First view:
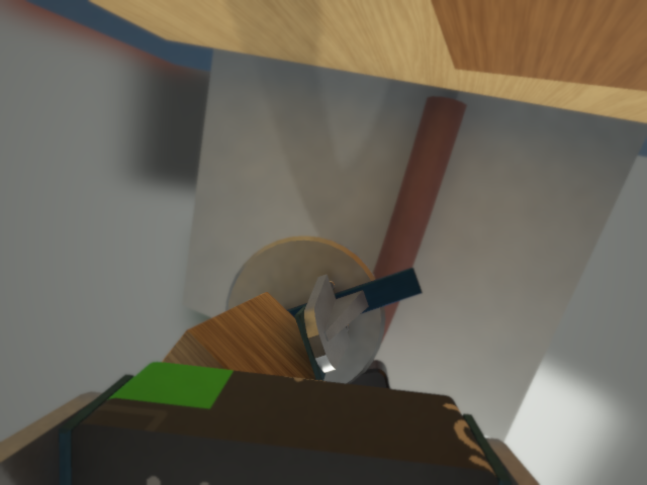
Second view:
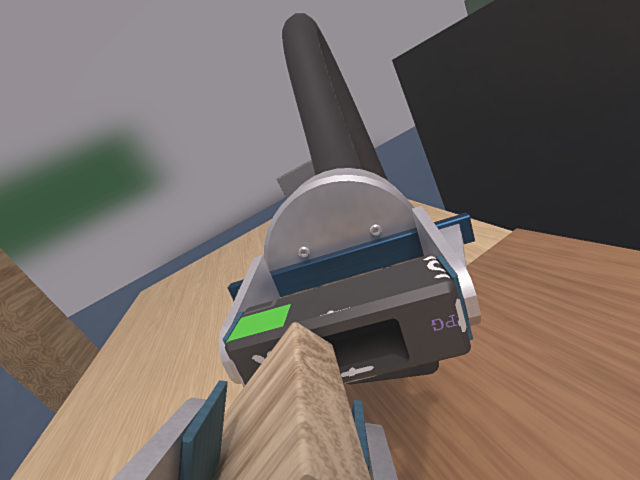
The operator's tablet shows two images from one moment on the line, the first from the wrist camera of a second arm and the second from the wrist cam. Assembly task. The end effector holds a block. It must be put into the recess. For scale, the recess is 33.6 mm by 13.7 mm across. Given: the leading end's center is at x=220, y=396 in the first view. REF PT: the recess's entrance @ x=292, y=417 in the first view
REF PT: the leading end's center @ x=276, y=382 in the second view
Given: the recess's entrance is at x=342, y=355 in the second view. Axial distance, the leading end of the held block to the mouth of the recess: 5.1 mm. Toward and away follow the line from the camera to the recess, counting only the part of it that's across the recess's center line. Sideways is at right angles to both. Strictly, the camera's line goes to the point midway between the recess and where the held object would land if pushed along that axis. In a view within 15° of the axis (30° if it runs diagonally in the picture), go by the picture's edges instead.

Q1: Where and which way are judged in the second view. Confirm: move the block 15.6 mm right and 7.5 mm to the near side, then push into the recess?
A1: No. Swing the block's rear end 9 degrees left and 8 degrees to the far side, pivoting on its leading end. Roll it 34 degrees clockwise, as seen from its rear end. Then make that move, and push it straight in.
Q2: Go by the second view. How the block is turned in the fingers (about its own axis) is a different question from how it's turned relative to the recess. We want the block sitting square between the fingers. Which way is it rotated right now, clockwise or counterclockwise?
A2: Right now it's rotated clockwise, by 29°.
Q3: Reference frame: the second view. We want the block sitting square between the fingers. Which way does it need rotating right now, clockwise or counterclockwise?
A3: It needs rotating counterclockwise, by 29°.
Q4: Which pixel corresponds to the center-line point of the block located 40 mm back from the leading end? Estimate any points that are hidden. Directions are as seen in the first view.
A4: x=285, y=337
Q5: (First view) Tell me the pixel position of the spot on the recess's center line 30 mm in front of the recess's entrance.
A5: x=307, y=352
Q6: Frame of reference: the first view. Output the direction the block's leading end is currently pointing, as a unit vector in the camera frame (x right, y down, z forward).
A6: [-0.23, 0.07, -0.97]
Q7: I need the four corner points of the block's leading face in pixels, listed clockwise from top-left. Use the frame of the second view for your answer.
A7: x=294, y=322, x=331, y=345, x=260, y=439, x=221, y=418
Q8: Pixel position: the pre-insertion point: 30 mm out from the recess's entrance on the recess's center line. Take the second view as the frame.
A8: x=339, y=461
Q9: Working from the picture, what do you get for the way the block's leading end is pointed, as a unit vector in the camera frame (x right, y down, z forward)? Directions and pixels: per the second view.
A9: [-0.14, -0.18, 0.97]
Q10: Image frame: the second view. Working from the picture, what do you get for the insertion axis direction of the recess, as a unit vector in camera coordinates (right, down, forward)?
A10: [0.05, -0.30, 0.95]
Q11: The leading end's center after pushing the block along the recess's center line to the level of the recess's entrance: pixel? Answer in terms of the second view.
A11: x=280, y=369
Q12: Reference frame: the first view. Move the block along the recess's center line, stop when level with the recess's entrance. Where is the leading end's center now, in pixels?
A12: x=211, y=410
